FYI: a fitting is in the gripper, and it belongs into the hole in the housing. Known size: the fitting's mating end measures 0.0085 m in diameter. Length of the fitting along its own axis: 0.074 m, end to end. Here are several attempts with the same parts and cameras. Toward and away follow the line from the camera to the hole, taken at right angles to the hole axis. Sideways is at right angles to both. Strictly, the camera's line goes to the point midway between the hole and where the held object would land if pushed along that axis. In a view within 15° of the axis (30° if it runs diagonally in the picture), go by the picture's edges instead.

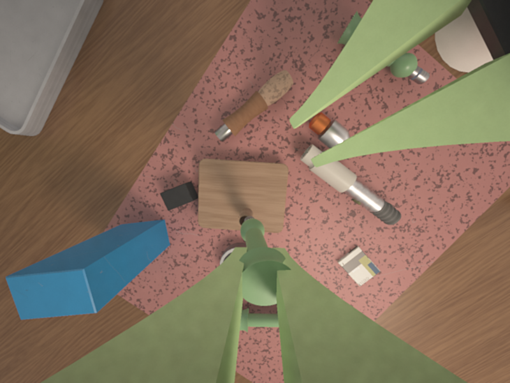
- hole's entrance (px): [244, 221]

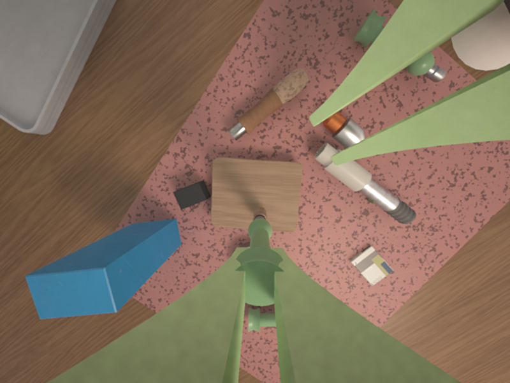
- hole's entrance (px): [260, 220]

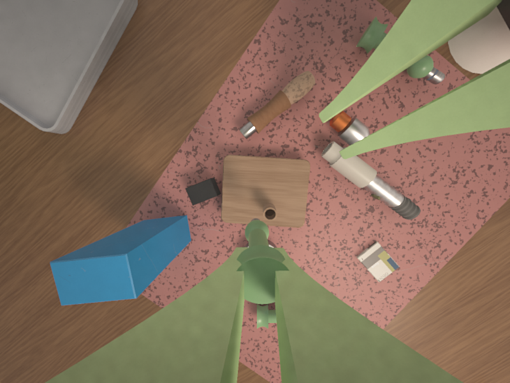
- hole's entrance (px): [270, 214]

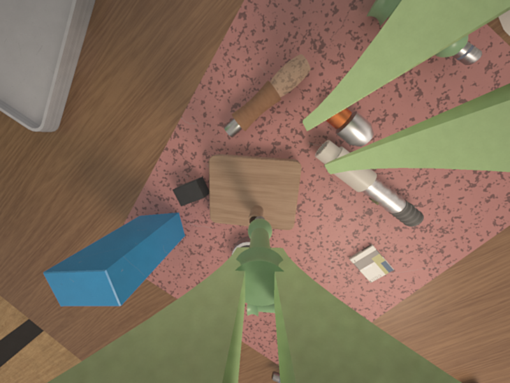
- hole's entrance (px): [254, 221]

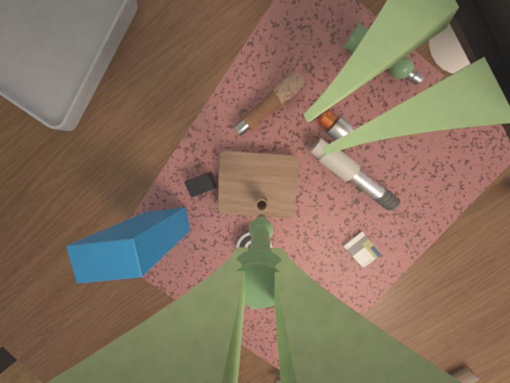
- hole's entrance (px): [261, 205]

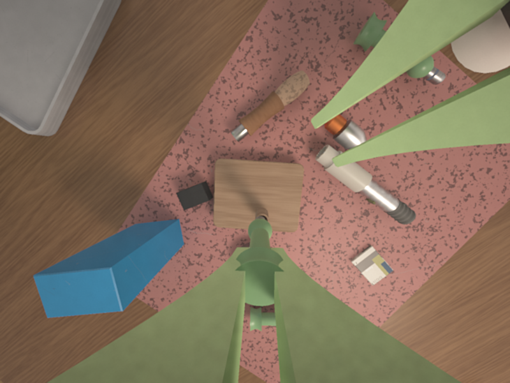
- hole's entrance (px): [262, 220]

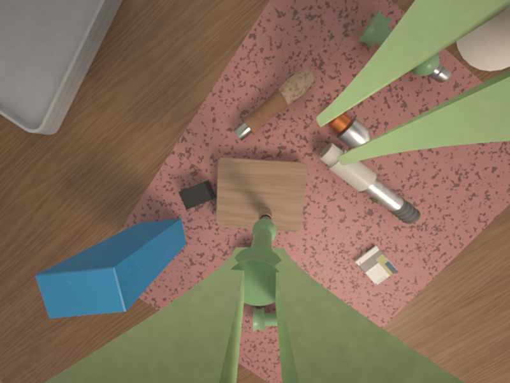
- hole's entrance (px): [265, 220]

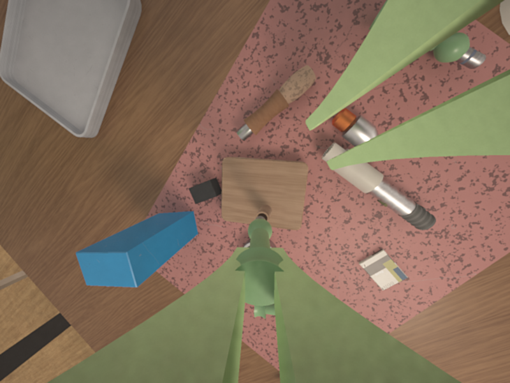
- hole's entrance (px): [262, 218]
